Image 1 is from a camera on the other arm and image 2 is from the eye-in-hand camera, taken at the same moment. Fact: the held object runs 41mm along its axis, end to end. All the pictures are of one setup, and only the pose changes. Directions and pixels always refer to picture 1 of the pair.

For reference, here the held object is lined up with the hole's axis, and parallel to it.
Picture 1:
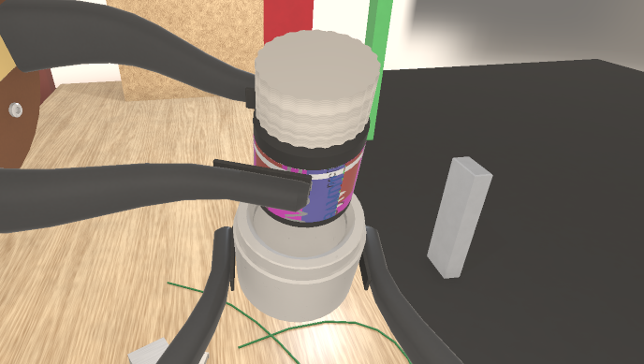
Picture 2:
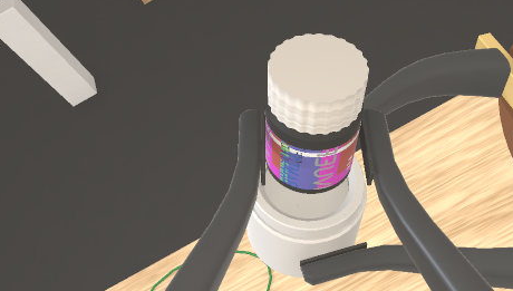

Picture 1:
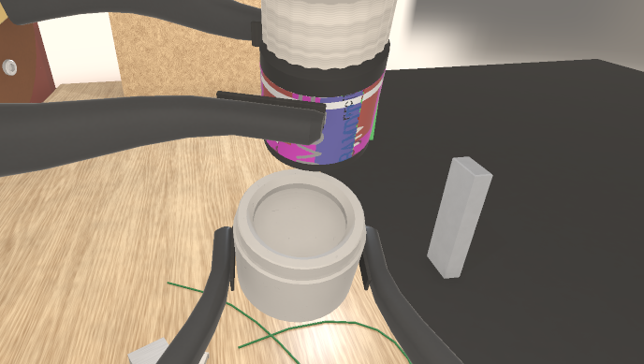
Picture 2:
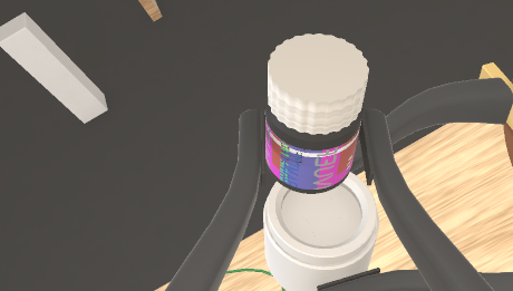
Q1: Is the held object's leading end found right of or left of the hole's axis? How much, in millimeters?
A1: 1.6 mm right

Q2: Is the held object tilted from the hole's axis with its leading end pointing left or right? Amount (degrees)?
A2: 2° right

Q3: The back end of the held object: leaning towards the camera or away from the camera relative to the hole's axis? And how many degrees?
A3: 1° towards
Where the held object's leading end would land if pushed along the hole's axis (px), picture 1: (307, 200)

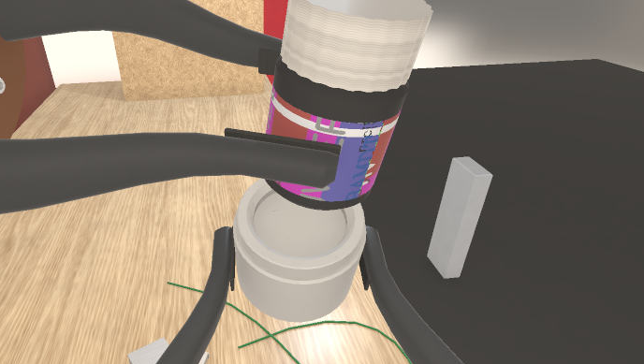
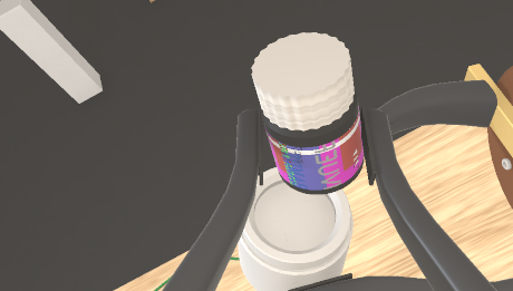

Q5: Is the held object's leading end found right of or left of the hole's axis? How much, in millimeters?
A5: 2.7 mm right

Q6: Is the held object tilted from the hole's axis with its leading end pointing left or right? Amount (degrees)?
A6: 5° left

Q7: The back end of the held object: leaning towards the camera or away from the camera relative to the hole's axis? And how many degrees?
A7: 11° away
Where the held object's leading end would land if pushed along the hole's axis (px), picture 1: (307, 234)

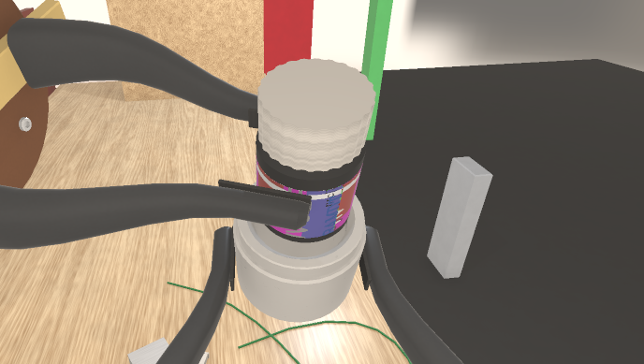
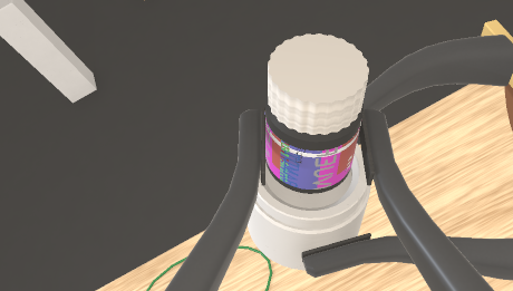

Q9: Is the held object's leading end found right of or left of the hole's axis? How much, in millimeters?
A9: 0.5 mm right

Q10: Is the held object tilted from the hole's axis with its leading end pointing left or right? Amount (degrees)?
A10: 0°

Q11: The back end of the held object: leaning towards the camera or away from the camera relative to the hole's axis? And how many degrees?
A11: 0°
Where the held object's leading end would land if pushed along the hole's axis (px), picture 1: (302, 213)

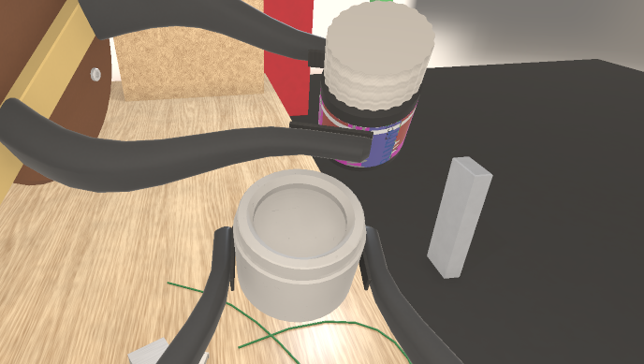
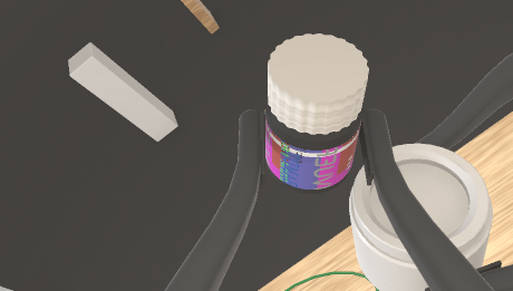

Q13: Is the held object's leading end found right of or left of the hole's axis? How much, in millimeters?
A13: 13.8 mm right

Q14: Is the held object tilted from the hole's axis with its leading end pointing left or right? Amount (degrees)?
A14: 2° right

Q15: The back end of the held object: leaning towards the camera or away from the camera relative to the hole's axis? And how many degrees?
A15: 12° towards
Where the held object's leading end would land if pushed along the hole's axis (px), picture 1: (356, 151)

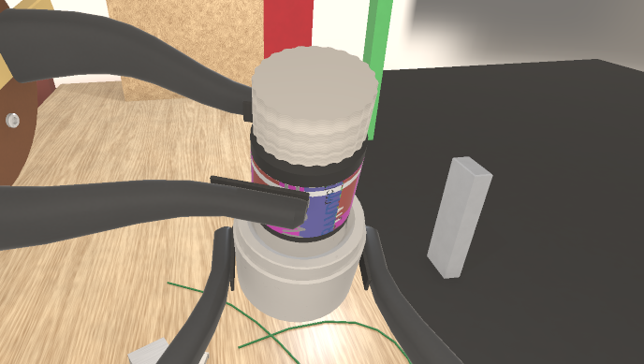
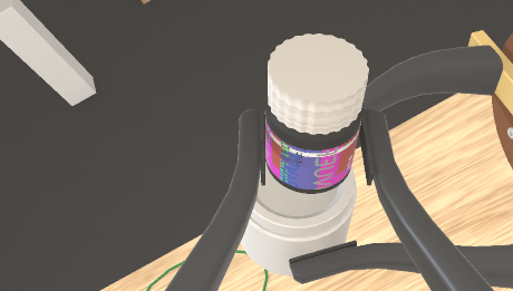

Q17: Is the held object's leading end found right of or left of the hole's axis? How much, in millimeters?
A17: 0.2 mm left

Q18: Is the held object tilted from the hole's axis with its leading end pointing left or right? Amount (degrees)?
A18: 0°

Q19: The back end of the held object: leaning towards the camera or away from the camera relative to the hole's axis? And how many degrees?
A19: 0°
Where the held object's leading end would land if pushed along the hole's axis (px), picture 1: (298, 223)
